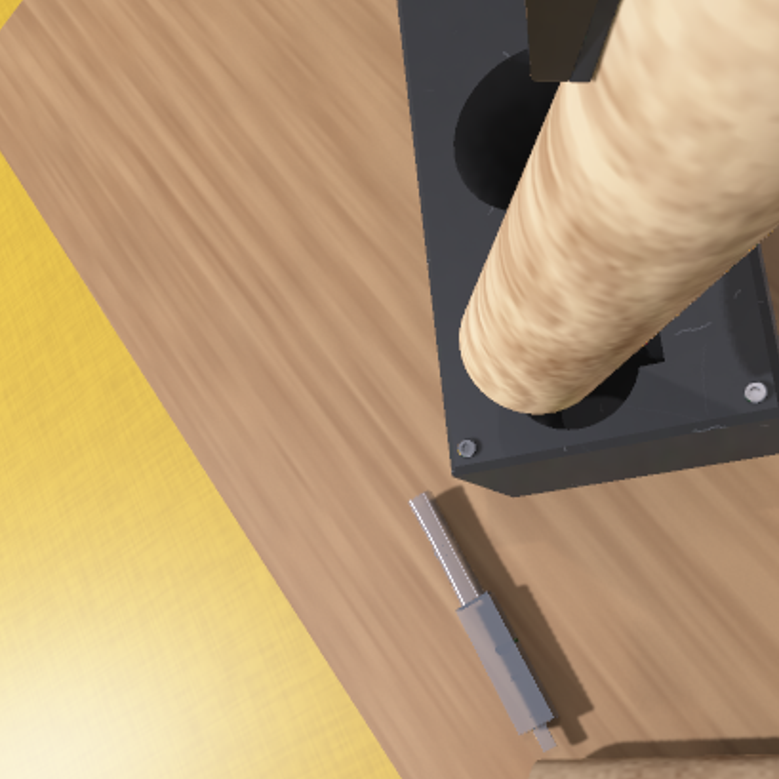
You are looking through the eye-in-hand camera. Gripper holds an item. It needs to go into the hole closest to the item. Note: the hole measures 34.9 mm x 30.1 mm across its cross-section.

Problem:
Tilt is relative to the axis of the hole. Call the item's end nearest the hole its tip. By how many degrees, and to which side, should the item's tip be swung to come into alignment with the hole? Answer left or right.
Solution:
28.7 degrees, right
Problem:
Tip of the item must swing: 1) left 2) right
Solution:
2
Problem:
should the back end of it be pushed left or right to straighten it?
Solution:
left
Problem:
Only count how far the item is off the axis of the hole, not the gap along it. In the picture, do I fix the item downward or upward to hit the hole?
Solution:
Fix it upward in the picture.
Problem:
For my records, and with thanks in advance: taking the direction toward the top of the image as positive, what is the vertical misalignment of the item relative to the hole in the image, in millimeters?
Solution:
-2.3 mm
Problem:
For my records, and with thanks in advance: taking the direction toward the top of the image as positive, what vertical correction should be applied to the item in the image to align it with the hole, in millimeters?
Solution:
+2.3 mm
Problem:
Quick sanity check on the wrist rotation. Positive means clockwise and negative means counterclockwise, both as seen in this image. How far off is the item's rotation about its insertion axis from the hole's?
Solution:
1.8°
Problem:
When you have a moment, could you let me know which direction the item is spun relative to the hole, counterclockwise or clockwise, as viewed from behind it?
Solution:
Clockwise
